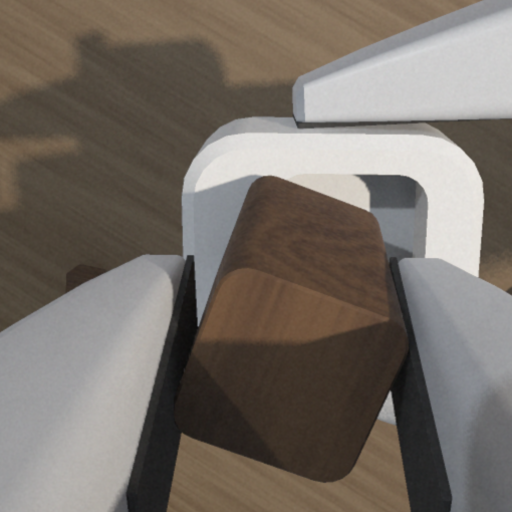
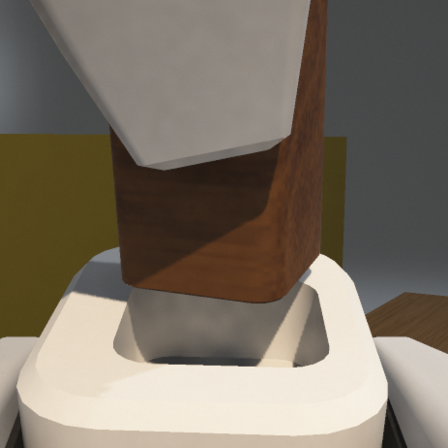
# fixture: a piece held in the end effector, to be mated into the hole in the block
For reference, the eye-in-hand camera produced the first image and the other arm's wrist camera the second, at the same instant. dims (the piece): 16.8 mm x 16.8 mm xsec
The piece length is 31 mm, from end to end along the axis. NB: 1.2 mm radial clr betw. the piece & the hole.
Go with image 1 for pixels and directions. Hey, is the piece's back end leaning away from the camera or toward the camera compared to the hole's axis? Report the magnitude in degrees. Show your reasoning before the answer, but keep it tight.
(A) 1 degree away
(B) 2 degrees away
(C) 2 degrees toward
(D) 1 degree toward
If it were straight, the piece would be seen about 18° from end-on
It's seen about 20° from end-on
Its back end leans 20 - 18 = 2° away from the camera, so its tip points toward the camera
=> B
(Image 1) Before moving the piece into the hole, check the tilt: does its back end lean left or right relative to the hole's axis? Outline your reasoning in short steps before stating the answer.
Tip at [296, 253]
30 mm back along its center line: [287, 376]
If it were straight, that would be at [297, 364]
The difference has a component of 11.6 px left
At about 11.74 px/mm, that's 11.6 / 11.74 = 1.0 mm
Its back end leans asin(1.0 / 30) = 2° that way, so its tip points right
=> Left
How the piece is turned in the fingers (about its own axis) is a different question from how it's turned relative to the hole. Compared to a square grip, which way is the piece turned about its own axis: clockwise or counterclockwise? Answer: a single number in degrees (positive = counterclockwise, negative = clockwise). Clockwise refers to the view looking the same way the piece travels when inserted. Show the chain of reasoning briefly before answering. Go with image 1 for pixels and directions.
Across its tip, its midline runs from [232, 230] to [360, 277]
Square in the fingers, that would run from [228, 252] to [365, 255]
So it's rolled about 20° clockwise
=> -20
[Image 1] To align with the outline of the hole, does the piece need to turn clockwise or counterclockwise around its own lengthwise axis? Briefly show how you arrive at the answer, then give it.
Across its tip, its midline runs from [232, 230] to [360, 277]
Matched to the hole, that would run from [228, 252] to [365, 255]
So it's rolled about 20° clockwise
=> Counterclockwise
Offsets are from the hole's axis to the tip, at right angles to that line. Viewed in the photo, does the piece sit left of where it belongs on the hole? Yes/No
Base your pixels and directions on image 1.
Yes
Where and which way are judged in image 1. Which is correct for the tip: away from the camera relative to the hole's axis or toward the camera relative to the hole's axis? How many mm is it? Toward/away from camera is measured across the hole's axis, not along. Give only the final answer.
Toward, 0.9 mm
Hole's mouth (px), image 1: [349, 248]
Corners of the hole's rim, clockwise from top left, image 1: [274, 173], [429, 175], [421, 319], [273, 317]
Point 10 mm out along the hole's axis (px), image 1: [356, 275]
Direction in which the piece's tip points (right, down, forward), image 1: [0.03, -0.28, 0.96]
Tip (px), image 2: [224, 266]
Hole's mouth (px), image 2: [222, 316]
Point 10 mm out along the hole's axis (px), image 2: [224, 215]
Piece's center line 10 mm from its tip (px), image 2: [222, 169]
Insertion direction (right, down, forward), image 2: [0.00, 0.91, 0.42]
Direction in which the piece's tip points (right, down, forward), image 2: [0.03, 0.92, 0.39]
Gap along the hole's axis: 2.4 mm
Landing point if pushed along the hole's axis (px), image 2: [224, 288]
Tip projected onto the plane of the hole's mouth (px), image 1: [296, 247]
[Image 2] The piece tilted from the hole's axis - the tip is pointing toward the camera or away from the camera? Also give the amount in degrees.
Toward, 2 degrees
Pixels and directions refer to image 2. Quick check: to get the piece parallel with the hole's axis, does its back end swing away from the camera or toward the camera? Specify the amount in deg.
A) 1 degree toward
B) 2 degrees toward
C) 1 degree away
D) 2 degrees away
B
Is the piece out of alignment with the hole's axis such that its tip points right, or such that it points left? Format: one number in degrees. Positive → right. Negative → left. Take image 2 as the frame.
2
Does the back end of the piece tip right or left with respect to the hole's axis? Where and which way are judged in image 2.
Left
